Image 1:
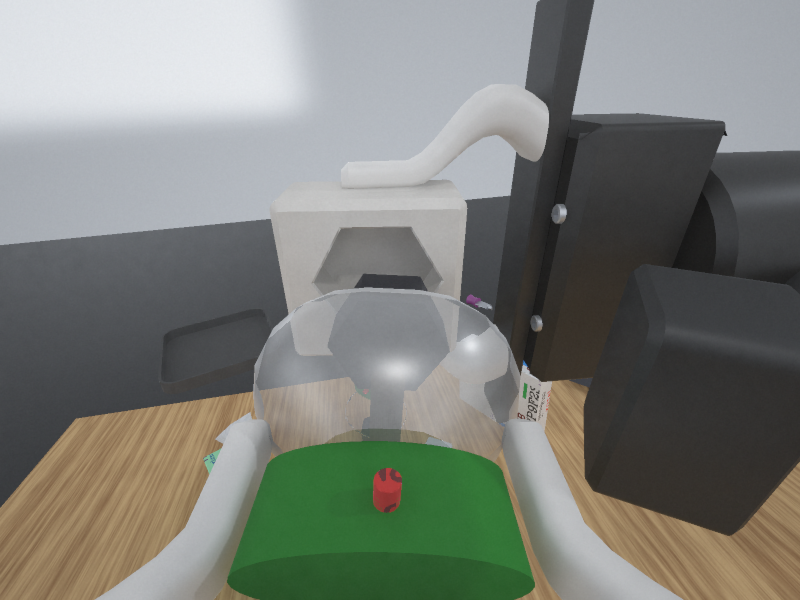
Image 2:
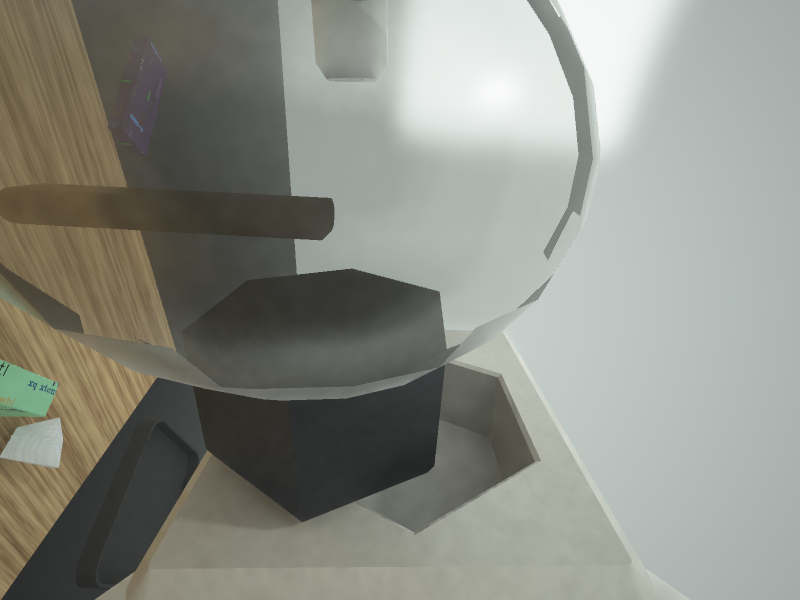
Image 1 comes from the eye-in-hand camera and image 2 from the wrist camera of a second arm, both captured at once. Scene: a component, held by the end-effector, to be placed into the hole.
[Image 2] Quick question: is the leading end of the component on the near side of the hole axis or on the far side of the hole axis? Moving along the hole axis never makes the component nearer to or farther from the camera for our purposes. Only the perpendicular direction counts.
Near side
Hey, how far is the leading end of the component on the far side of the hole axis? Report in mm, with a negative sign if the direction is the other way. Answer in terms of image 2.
-2.2
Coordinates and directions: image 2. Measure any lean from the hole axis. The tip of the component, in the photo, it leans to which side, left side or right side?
left
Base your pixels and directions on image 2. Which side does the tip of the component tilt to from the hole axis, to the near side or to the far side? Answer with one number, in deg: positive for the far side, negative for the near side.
-0.4
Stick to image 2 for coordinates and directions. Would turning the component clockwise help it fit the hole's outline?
No.
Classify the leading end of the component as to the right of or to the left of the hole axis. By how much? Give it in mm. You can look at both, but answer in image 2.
9.7 mm left
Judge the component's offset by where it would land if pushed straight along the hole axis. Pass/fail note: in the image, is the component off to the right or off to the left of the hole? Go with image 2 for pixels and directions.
Off to the left
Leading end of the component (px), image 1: (389, 314)
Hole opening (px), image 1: (377, 282)
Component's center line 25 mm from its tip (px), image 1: (388, 374)
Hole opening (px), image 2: (408, 410)
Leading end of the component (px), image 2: (333, 422)
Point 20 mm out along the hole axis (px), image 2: (412, 270)
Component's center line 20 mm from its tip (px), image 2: (328, 272)
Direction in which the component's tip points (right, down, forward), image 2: [-0.04, 0.92, 0.39]
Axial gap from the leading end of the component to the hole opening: 0.6 mm
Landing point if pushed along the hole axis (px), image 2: (334, 425)
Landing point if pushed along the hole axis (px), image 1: (389, 313)
